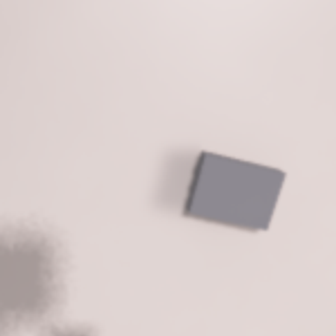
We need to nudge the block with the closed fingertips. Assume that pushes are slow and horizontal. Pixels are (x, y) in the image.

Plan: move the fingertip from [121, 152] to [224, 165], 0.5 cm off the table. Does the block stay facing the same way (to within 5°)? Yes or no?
No
